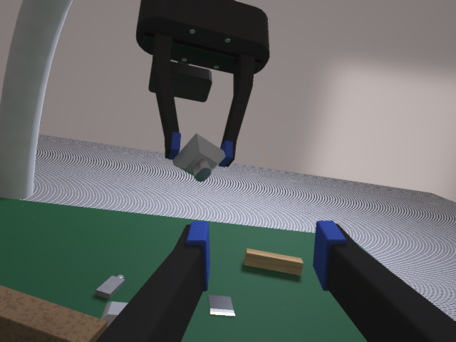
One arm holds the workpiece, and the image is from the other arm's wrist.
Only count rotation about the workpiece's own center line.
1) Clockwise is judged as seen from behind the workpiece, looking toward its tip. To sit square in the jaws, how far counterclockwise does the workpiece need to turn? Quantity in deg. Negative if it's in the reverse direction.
-26
